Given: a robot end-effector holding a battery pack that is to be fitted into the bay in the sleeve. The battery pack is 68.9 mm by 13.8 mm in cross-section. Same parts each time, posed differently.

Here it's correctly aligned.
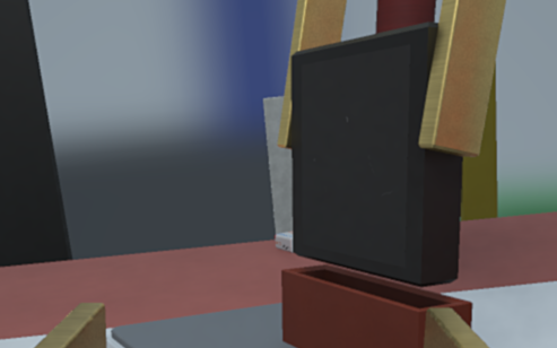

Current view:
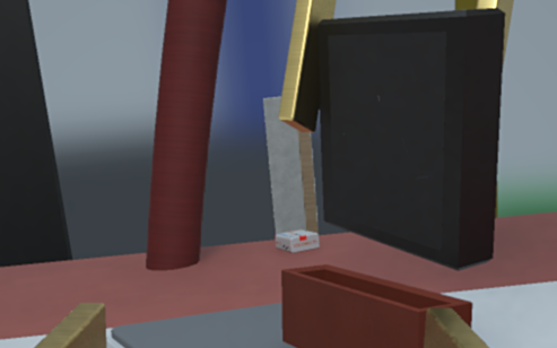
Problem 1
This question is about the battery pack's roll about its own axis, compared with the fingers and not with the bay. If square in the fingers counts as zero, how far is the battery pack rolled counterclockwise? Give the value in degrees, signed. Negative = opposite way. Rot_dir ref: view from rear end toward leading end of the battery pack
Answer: -29

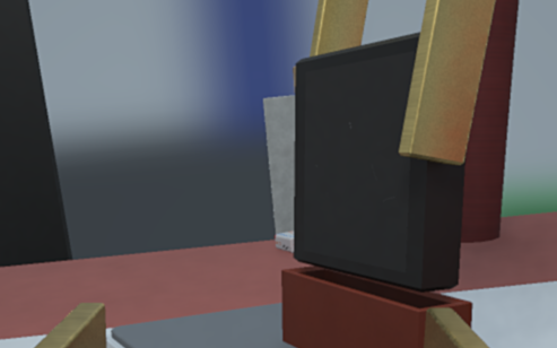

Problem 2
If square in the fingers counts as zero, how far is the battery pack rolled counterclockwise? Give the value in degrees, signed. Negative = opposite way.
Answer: 10

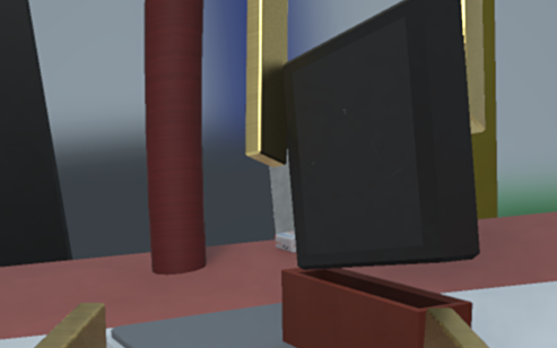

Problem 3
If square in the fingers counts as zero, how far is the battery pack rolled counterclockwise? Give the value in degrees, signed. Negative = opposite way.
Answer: -27

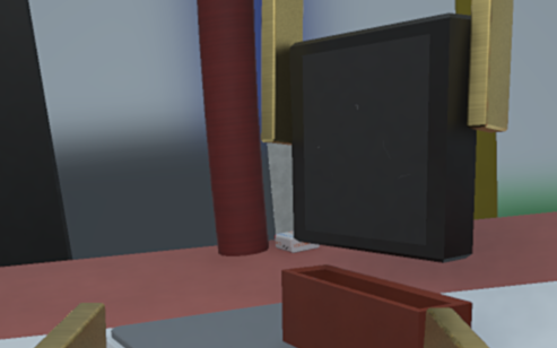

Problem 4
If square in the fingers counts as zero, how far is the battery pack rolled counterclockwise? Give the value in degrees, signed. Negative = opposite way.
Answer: -14

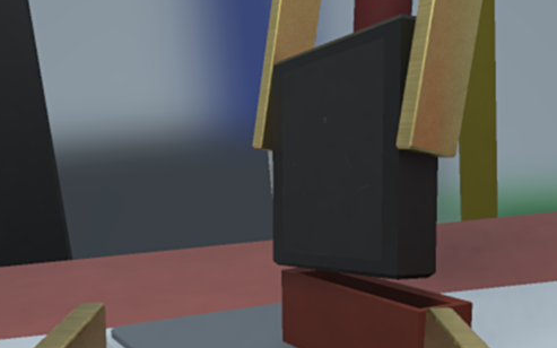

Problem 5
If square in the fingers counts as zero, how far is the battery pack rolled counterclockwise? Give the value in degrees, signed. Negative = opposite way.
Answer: -2
